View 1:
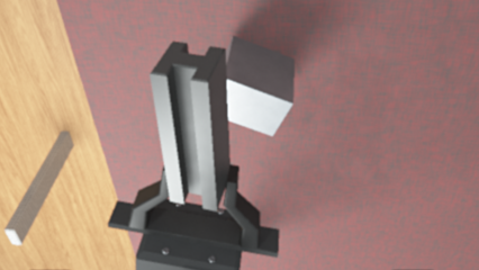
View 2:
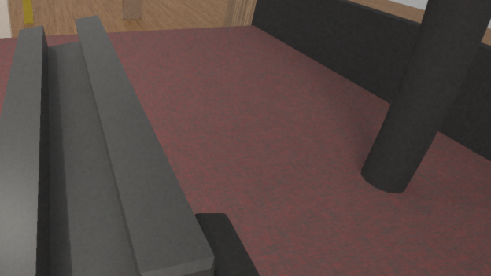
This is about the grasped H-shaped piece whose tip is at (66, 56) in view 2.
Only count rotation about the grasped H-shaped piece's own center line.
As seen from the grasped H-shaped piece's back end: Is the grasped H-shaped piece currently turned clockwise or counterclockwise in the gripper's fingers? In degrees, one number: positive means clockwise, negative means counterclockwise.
-9
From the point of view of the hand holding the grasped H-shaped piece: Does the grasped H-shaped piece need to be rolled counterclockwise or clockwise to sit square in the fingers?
clockwise
